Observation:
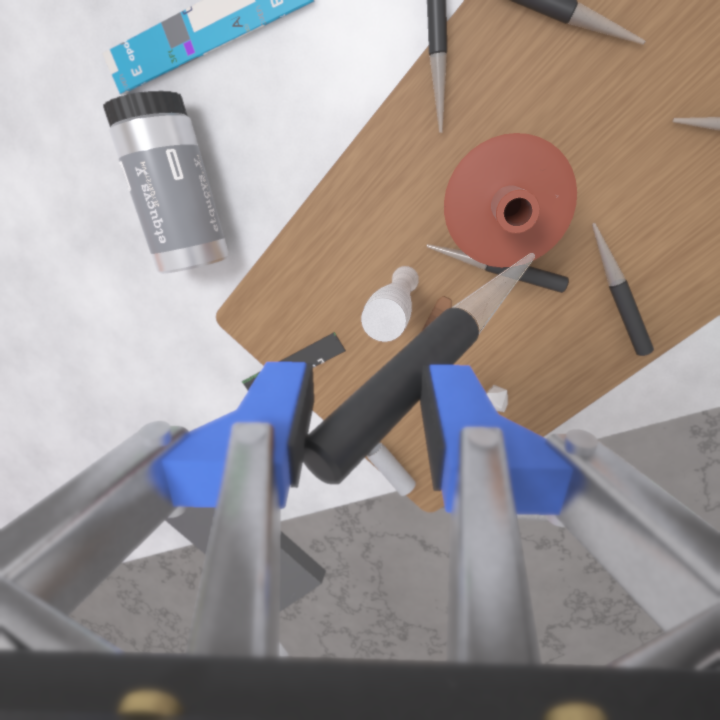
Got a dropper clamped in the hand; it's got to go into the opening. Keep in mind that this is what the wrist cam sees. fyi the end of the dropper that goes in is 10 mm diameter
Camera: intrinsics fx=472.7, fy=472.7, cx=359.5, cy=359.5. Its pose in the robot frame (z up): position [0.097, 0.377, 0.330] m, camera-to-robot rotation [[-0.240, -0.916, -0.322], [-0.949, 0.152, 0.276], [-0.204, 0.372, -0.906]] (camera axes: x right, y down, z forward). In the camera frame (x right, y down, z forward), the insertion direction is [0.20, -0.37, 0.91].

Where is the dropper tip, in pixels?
(531, 256)
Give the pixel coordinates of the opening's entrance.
(517, 212)
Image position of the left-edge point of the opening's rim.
(503, 211)
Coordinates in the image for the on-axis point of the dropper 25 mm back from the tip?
(491, 294)
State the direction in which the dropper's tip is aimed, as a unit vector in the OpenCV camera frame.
[0.63, -0.54, 0.56]
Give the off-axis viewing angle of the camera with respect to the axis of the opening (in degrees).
8
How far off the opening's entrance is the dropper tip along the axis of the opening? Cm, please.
Can't tell exactly when looking along the axis: about 4.70 to 6.90 cm. A look from the side would settle it.
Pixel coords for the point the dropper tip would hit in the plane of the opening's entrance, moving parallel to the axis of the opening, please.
(515, 233)
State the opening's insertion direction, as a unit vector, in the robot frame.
[0.00, 0.00, -1.00]
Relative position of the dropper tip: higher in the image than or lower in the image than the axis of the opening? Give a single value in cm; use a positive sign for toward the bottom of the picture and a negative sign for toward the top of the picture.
0.81
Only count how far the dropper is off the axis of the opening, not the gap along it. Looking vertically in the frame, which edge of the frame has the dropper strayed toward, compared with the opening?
The bottom edge
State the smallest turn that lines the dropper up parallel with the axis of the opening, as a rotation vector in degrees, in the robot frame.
[32, 10, 0]
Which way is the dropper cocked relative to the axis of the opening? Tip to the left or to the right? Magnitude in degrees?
28° right
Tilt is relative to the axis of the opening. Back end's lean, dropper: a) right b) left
b
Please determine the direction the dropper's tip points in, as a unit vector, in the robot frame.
[0.16, -0.53, -0.83]
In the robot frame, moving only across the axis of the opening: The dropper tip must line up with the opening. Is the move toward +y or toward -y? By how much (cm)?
0.20 cm -y
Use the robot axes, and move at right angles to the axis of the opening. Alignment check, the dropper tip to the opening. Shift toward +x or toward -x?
+x
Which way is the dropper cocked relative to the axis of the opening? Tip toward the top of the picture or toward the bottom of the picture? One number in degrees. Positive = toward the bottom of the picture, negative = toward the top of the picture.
-17
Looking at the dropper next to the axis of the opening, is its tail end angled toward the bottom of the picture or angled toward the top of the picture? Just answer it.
Down
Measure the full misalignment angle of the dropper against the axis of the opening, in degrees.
34
